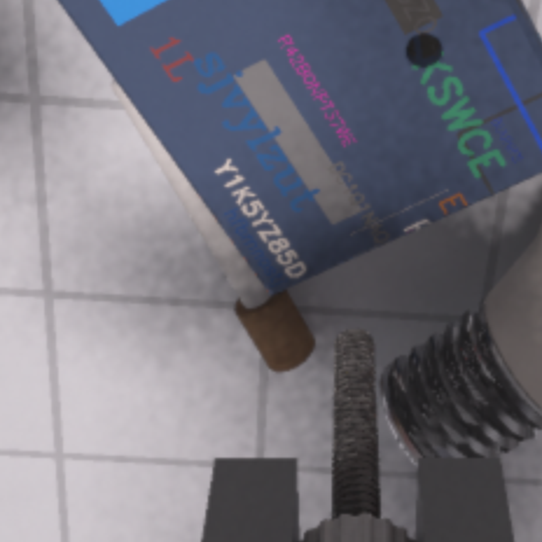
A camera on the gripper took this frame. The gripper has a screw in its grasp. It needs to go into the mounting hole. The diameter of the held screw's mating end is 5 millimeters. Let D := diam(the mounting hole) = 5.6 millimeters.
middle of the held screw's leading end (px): [354, 343]
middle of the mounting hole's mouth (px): [424, 51]
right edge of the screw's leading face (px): [374, 341]
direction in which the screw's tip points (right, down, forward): [-0.01, -0.44, 0.90]
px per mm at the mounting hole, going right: 6.6
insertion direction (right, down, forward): [0.00, -0.43, 0.90]
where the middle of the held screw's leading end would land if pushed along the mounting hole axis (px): [354, 158]
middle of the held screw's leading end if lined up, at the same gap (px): [448, 211]
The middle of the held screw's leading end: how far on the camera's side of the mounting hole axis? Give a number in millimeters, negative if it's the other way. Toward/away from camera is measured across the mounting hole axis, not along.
-17.9
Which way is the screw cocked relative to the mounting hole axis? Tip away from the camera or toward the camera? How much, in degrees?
0.5 deg toward
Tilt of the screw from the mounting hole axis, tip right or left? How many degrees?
0.4 deg left
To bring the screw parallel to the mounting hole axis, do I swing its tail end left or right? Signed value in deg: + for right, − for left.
-0.4
